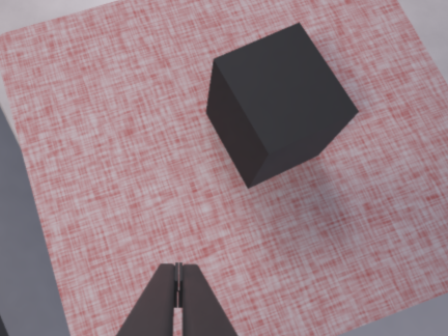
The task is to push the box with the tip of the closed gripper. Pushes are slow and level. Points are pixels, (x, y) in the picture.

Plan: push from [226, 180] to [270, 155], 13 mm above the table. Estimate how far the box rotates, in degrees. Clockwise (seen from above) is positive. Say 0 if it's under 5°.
-25
